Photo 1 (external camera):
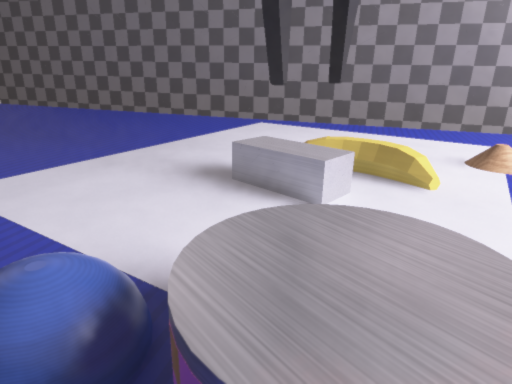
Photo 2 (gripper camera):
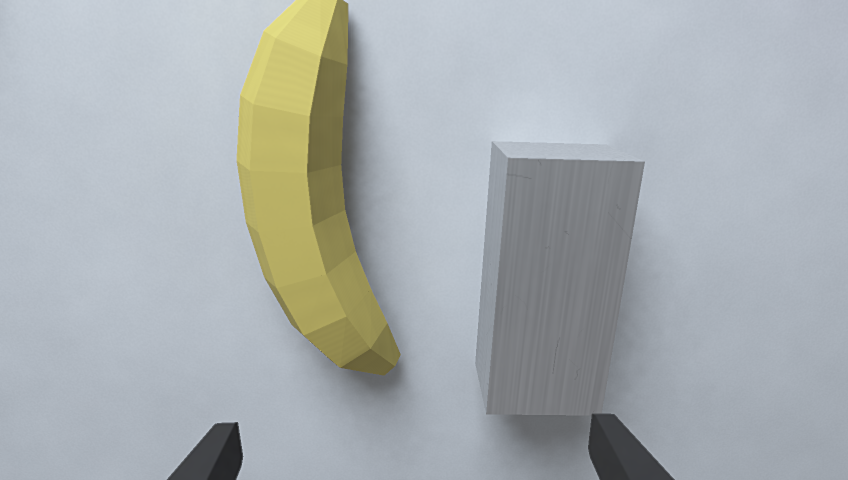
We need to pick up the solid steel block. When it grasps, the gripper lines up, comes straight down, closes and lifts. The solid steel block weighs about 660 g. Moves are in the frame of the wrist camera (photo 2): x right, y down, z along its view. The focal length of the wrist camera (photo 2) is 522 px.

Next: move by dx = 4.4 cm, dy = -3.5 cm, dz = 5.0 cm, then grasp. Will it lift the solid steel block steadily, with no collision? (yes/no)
yes

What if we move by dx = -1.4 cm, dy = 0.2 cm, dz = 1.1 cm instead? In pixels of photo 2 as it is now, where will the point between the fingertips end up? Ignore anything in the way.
[357, 425]

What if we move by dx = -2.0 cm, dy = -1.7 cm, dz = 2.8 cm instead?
[346, 336]

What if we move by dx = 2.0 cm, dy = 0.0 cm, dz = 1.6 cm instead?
[498, 411]

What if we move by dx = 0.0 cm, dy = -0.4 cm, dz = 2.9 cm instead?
[418, 381]

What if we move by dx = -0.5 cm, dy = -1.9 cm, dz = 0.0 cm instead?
[392, 347]
